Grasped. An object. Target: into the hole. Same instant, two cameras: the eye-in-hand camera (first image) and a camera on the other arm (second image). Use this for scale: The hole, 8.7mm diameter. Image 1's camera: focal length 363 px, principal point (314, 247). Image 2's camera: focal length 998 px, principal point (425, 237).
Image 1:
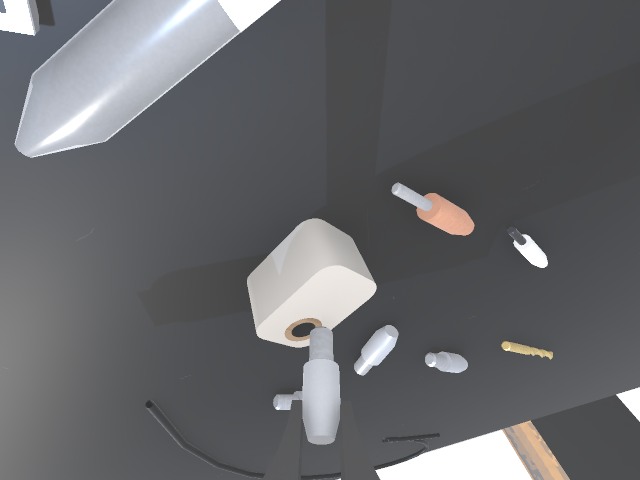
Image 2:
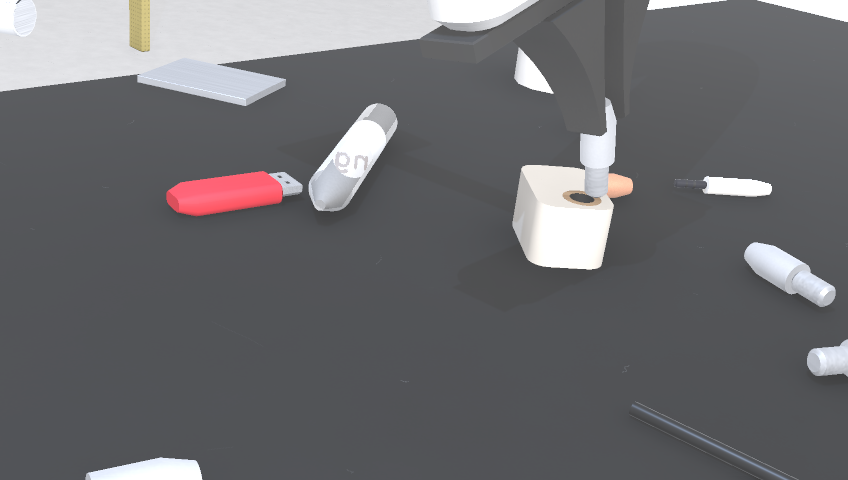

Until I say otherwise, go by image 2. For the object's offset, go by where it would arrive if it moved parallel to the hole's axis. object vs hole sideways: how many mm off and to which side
4.4 mm, right
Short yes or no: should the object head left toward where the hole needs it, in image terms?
Yes
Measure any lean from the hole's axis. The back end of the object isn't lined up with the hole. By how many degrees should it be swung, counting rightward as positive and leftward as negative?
+8°
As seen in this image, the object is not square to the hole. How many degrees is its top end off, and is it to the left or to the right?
8 degrees, to the left
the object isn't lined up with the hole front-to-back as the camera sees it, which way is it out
back, away from the camera
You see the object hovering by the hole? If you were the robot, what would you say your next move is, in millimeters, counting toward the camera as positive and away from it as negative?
+4.7 mm
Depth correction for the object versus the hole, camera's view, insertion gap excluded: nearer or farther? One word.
nearer
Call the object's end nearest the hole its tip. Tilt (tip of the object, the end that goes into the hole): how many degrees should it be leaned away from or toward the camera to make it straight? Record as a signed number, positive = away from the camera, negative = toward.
-14°
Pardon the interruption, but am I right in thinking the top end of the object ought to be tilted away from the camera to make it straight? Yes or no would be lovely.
Yes
